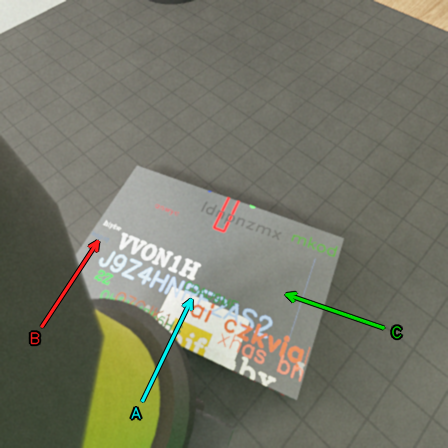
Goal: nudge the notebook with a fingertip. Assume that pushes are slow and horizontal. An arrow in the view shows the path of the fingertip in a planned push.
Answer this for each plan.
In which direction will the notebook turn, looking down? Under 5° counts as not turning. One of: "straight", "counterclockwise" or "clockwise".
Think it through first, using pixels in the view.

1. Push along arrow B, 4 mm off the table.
Center of mass: [203, 265]
Path: [42, 326] to [97, 241]
Looking along the push, its line passes 69 mm left of the center of mass.
Pushing on the left turns it clockwise.
Answer: clockwise
